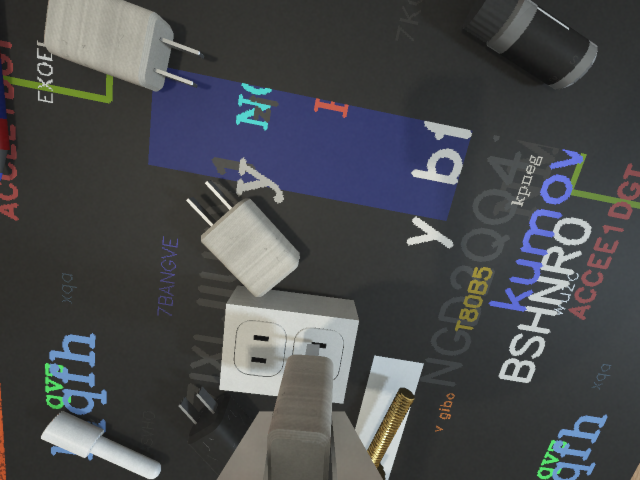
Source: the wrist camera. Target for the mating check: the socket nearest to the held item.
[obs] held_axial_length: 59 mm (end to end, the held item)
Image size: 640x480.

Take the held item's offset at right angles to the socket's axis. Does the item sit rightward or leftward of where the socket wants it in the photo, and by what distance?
Leftward, 2.1 mm
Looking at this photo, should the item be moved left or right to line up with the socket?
It should be moved right.
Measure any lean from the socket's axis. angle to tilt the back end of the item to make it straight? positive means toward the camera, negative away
+3°
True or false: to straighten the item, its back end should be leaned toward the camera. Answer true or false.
true
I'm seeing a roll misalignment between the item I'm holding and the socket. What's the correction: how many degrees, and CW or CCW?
6° CW
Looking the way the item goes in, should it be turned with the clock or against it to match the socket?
With it
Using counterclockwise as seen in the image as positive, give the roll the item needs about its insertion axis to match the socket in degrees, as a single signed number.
-6
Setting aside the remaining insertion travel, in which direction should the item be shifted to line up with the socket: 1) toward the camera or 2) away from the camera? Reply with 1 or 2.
2
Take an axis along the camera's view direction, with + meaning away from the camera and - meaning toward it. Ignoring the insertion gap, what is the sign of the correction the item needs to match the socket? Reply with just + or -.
+
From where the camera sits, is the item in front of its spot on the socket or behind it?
in front
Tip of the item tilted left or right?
Right
